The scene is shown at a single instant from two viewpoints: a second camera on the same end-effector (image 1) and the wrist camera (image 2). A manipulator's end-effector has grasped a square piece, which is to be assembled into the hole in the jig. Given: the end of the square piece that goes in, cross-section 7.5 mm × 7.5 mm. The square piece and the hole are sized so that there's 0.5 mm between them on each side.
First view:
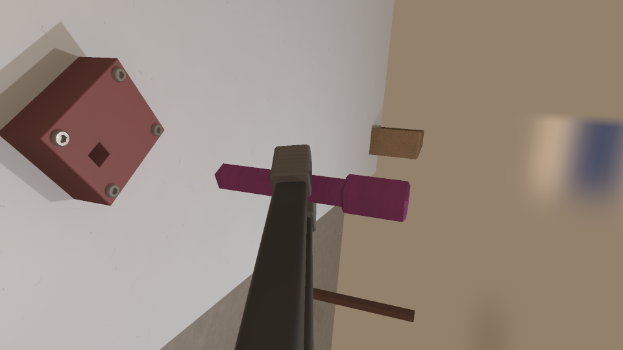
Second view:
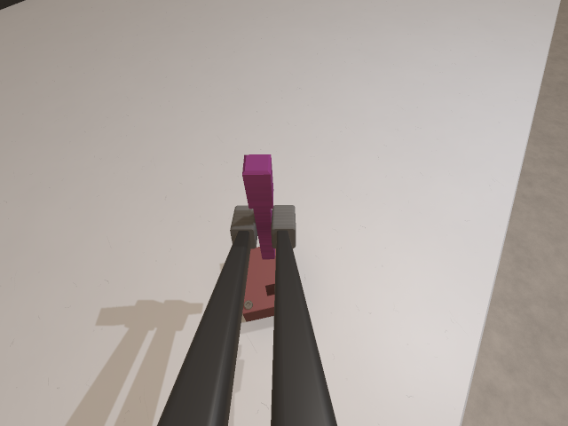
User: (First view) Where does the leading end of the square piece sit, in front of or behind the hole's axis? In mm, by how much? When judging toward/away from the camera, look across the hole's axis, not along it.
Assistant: 0 mm
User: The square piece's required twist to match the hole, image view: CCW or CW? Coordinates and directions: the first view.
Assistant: CCW
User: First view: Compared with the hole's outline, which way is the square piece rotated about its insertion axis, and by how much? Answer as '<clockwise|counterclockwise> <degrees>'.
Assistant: clockwise 13
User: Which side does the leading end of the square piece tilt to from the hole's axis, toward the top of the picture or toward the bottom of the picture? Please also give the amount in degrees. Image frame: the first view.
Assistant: 0°
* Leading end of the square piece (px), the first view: (221,175)
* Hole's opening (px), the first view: (99,154)
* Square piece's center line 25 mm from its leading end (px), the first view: (276,183)
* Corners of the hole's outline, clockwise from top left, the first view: (99,141), (110,153), (99,167), (88,155)
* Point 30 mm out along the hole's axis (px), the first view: (152,161)
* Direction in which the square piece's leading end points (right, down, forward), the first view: [-0.95, -0.12, 0.29]
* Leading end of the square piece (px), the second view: (268,253)
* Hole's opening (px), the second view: (271,289)
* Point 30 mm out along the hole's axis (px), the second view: (269,274)
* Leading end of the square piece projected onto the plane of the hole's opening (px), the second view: (273,290)
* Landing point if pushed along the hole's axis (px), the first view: (99,158)
